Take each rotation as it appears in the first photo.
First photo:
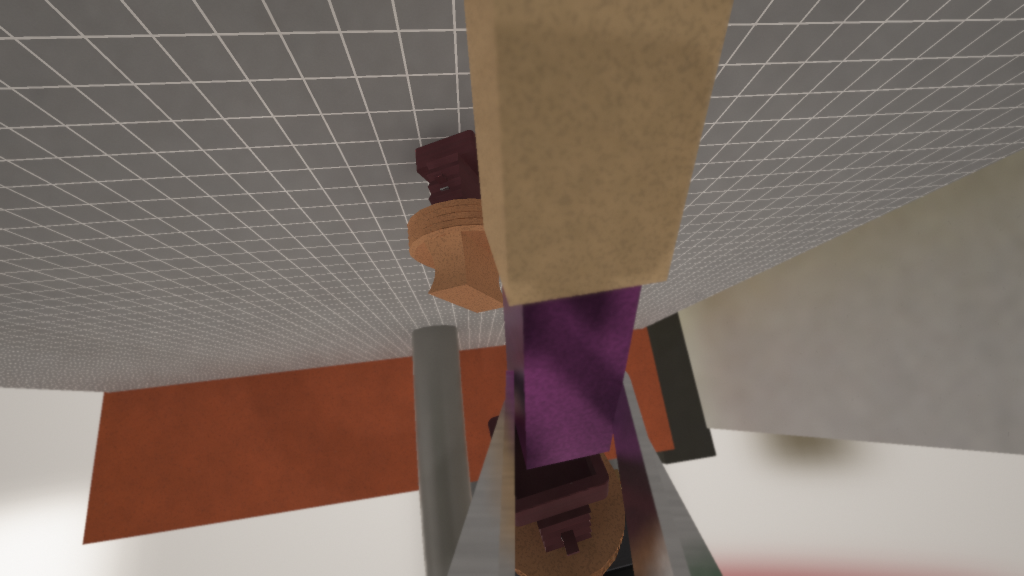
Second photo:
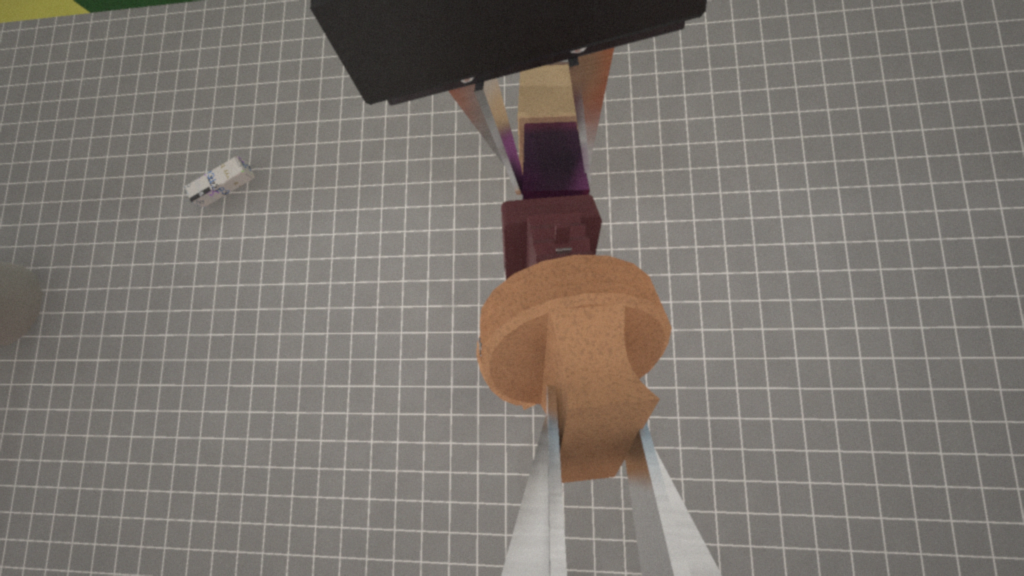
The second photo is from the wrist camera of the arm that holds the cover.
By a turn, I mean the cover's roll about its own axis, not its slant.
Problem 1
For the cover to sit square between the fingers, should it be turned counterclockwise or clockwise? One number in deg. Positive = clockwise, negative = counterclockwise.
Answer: 2
